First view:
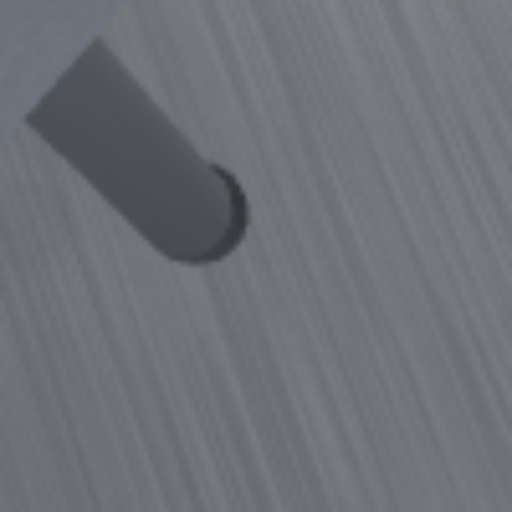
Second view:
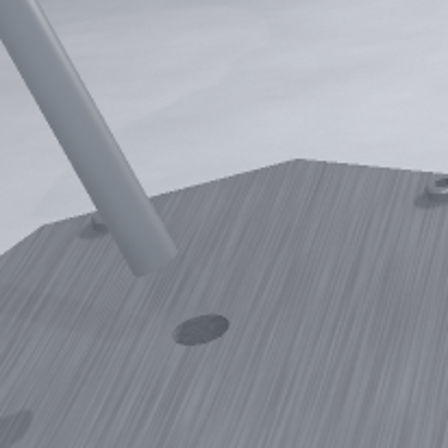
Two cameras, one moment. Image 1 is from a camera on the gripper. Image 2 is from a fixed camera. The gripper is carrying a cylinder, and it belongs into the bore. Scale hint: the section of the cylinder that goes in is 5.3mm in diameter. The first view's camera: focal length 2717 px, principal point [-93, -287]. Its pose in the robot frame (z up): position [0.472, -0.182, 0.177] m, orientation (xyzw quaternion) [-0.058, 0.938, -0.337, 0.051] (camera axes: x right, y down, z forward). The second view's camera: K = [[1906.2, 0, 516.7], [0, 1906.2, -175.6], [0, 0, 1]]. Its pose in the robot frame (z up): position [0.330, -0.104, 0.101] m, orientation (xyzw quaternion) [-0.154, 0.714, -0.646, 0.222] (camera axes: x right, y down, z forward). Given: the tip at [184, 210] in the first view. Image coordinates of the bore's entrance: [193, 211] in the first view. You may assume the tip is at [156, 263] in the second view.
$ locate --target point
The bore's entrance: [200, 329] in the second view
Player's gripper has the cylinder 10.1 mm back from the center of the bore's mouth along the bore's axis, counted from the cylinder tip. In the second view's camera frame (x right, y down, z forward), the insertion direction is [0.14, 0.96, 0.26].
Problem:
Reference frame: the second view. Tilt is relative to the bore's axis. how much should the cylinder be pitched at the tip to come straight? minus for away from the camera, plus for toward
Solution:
-11°
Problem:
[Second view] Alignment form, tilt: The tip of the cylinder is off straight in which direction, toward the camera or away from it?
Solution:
The tip is off straight by 11° toward the camera.
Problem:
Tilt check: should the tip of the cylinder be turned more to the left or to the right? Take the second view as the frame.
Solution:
left
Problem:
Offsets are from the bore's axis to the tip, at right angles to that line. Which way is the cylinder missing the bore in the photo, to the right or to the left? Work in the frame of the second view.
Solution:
It's missing it to the left.
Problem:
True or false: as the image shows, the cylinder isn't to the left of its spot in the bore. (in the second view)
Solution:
False
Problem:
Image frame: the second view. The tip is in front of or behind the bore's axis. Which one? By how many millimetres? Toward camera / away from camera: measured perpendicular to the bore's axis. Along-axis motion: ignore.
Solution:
2 mm in front
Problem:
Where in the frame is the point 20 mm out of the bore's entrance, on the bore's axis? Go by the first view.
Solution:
[228, 89]
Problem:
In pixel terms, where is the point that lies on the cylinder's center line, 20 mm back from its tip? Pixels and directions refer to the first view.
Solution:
[78, 96]
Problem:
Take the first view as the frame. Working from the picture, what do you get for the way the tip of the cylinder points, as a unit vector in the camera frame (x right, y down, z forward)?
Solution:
[0.35, 0.43, 0.83]
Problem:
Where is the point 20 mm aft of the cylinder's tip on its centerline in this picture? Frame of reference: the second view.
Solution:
[67, 106]
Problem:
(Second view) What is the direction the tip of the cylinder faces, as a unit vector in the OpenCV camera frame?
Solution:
[0.45, 0.88, 0.13]
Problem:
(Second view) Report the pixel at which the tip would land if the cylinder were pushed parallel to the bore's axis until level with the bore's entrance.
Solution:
[173, 344]
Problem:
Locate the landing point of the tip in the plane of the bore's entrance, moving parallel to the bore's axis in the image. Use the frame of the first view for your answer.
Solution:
[168, 266]
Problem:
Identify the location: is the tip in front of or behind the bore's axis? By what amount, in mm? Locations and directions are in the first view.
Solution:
4 mm in front
